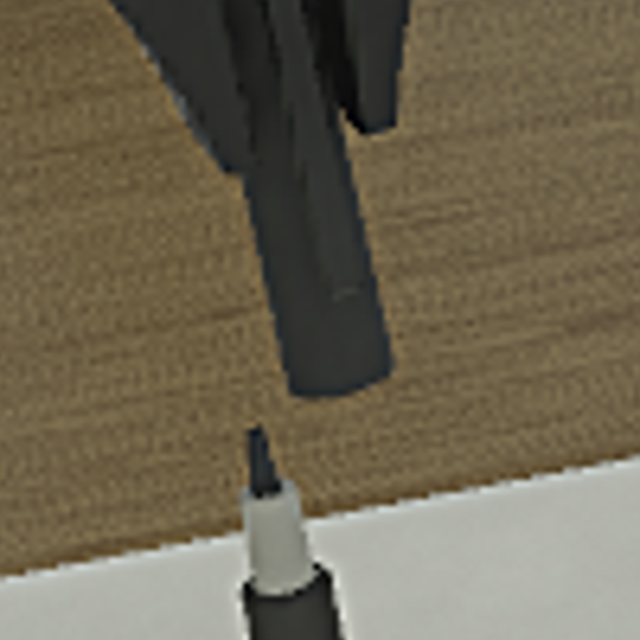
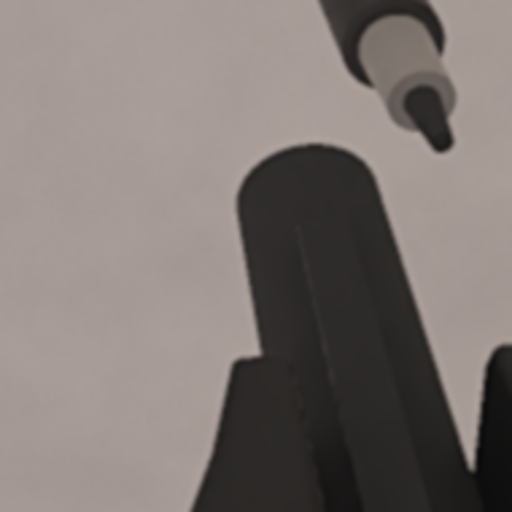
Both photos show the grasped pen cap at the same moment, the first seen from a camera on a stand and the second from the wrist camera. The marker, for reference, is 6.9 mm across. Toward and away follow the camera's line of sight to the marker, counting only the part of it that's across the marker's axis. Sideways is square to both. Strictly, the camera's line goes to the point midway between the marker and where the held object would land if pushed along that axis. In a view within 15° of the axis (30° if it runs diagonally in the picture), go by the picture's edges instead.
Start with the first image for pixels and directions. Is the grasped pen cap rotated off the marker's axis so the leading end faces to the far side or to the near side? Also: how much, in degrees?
Near side, 6 degrees

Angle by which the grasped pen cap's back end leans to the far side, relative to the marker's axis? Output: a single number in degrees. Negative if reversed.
6

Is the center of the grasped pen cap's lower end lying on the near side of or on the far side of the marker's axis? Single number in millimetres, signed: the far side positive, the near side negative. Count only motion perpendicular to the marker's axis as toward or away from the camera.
6.4

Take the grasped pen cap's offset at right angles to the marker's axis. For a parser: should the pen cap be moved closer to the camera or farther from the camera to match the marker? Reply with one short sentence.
It should be moved closer to the camera.

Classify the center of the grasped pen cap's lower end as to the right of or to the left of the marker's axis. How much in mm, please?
Right, 10.4 mm

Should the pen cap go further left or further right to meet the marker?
left
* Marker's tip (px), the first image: (254, 431)
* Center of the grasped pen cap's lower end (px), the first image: (342, 381)
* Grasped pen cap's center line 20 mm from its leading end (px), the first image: (303, 207)
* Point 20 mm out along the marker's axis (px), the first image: (219, 260)
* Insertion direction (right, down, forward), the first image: [0.17, 0.96, 0.22]
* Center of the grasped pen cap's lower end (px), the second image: (306, 198)
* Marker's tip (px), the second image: (442, 142)
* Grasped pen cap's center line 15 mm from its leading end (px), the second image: (338, 327)
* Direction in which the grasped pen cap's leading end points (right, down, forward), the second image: [-0.04, -0.53, 0.85]
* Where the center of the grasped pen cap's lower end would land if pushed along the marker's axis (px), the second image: (305, 193)
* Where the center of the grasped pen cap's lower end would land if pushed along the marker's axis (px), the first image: (343, 387)
